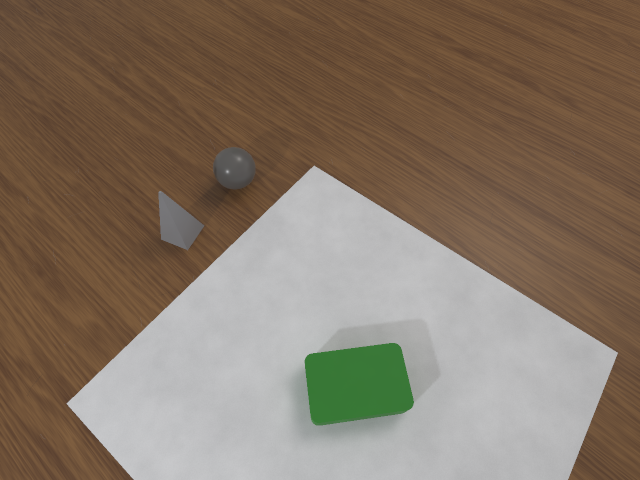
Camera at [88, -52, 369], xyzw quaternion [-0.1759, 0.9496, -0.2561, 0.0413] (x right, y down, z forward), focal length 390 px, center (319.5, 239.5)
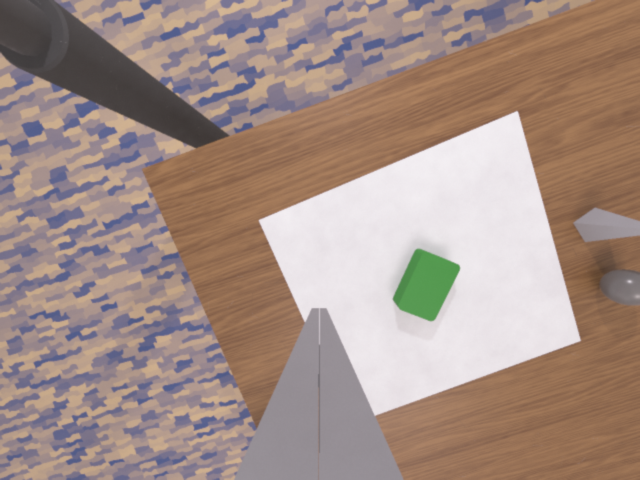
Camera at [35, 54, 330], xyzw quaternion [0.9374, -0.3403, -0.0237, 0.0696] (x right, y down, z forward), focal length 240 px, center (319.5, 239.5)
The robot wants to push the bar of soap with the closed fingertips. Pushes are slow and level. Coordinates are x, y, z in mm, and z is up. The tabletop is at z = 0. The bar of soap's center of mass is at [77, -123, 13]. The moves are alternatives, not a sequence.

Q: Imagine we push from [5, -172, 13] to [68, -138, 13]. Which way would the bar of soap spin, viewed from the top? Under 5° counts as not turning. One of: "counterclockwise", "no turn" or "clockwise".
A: counterclockwise

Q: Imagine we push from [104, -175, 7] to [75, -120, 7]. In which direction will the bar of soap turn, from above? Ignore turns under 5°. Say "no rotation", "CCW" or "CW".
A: no rotation

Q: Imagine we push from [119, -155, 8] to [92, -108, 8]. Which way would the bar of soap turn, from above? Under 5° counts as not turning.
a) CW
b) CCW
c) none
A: b

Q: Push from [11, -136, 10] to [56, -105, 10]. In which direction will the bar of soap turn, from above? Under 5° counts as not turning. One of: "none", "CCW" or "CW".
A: CW

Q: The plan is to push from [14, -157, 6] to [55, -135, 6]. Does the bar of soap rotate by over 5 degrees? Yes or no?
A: No

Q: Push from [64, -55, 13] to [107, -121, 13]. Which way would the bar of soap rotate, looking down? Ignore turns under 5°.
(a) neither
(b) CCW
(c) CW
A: c

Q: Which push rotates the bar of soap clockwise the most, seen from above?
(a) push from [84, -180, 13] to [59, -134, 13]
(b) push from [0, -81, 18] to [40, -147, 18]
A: (a)
